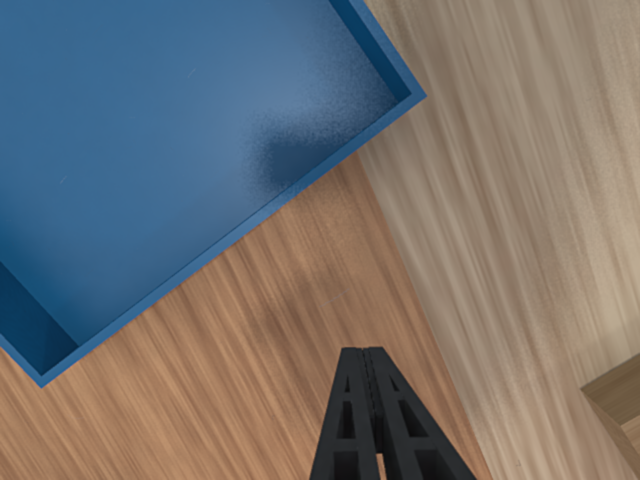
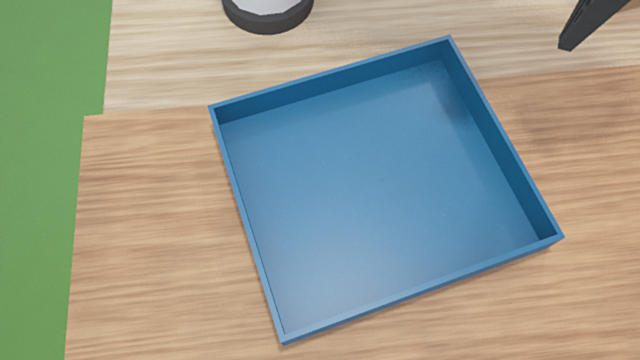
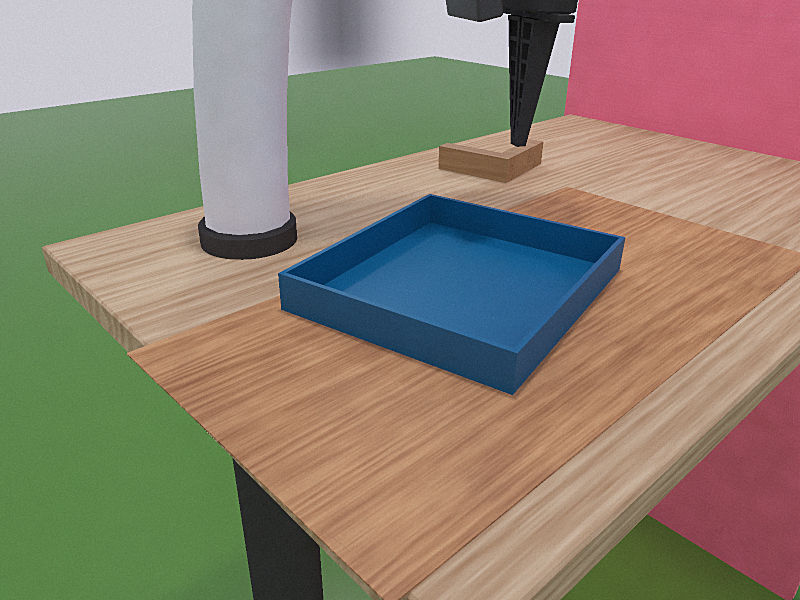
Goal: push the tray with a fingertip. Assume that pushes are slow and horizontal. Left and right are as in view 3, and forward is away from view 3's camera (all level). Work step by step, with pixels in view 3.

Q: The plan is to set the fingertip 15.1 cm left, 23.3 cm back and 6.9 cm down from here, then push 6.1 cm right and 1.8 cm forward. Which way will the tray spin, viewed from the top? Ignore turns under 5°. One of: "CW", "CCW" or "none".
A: Center of mass: (461, 280)
Path: (342, 333) to (430, 320)
Looking along the push, its line passes 5.9 cm right of the center of mass.
Pushing on the right turns it counterclockwise.
Answer: CCW
